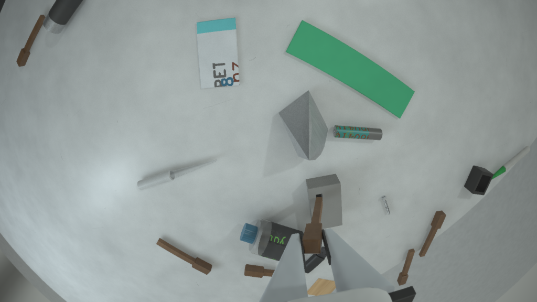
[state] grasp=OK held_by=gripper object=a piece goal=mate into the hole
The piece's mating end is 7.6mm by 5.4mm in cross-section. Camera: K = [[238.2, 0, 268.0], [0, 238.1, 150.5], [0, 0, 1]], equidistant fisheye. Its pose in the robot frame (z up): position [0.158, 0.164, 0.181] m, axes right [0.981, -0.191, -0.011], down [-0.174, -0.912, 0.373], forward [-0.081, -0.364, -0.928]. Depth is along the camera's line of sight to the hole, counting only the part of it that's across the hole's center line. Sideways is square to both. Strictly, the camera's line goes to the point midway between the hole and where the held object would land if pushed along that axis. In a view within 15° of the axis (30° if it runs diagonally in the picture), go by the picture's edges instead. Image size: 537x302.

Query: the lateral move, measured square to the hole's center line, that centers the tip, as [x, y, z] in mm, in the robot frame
[0.9, -0.1, 0.0]

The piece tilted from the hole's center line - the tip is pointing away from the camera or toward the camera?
away

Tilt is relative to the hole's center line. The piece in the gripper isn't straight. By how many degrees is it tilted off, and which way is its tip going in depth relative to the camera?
15°, tip away from the camera

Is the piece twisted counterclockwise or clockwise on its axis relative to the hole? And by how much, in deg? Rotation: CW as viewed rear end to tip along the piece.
Hard to tell from this view: somewhere between 11° clockwise and 23° counterclockwise. I'd look again from closer, or from another side.

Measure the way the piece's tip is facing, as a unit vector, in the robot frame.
[0.21, -0.23, -0.95]

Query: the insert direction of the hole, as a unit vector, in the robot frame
[0.00, 0.00, -1.00]

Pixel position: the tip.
(319, 201)

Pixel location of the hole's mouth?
(319, 198)

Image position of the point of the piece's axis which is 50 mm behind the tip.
(314, 228)

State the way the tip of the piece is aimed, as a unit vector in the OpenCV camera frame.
[0.26, -0.19, 0.95]

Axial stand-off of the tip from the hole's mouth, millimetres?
4.8 mm

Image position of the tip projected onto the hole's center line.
(320, 200)

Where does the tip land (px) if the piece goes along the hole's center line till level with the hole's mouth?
(318, 198)

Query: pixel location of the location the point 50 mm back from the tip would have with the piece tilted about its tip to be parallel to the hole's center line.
(331, 239)
